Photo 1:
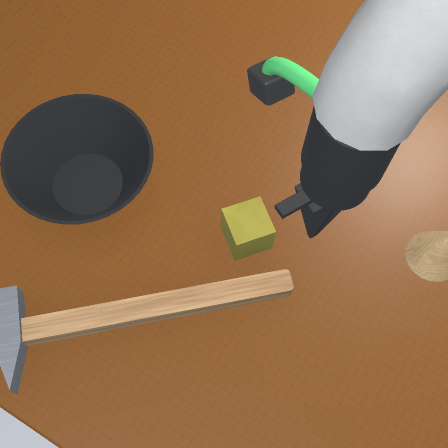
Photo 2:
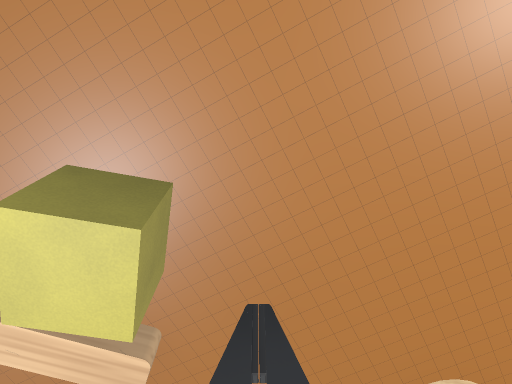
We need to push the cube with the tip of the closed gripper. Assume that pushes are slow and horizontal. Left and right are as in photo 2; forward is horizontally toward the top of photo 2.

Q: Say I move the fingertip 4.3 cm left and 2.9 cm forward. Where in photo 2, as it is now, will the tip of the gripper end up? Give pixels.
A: [139, 241]

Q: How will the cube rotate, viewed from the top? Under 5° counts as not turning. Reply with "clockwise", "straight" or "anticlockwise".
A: straight
